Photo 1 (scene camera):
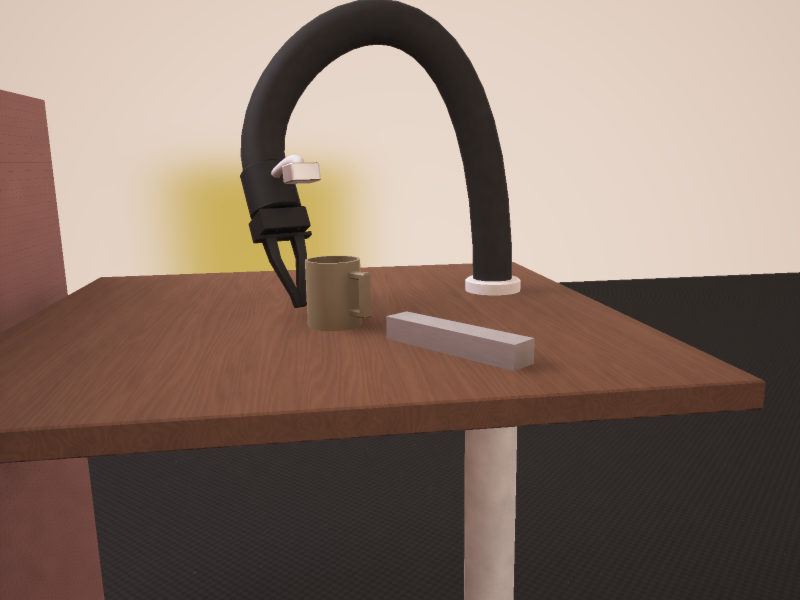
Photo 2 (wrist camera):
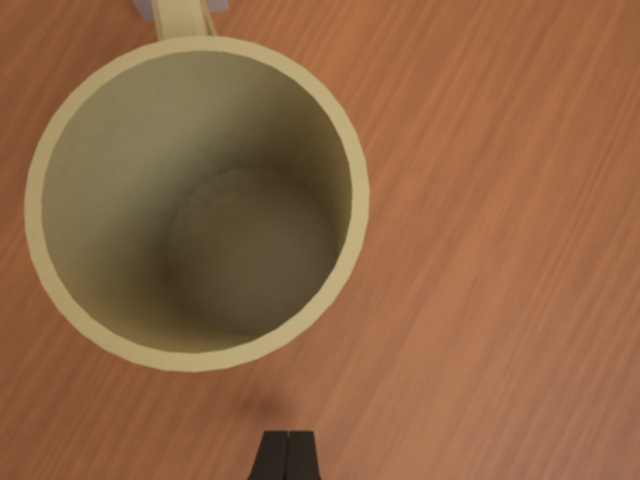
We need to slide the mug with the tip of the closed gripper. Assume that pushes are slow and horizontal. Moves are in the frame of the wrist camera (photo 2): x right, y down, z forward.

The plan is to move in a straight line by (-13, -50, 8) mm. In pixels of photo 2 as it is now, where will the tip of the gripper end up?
(252, 291)

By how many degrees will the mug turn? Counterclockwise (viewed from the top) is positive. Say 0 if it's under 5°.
0

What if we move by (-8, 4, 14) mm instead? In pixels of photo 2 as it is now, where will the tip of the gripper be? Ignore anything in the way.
(269, 438)

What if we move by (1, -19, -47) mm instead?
(280, 450)
